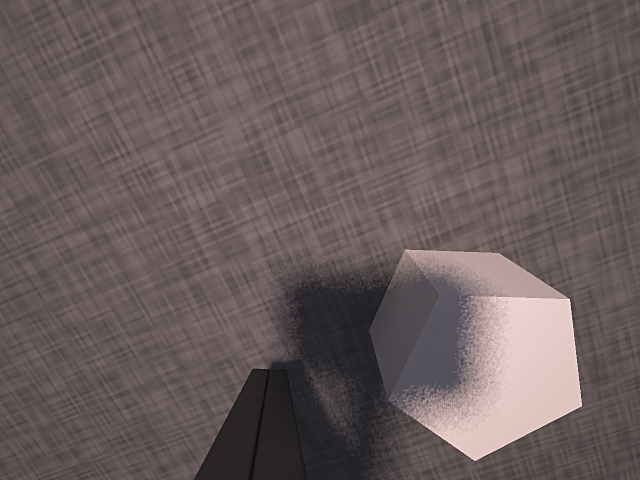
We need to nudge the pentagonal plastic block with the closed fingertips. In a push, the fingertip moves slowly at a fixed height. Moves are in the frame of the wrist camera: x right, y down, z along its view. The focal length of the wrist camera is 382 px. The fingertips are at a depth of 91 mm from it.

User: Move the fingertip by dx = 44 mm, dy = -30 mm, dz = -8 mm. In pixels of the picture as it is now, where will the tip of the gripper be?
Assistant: [466, 265]

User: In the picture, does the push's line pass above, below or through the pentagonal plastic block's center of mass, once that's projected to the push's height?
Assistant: Above it

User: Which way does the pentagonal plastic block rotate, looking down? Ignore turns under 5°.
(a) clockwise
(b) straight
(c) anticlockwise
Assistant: a
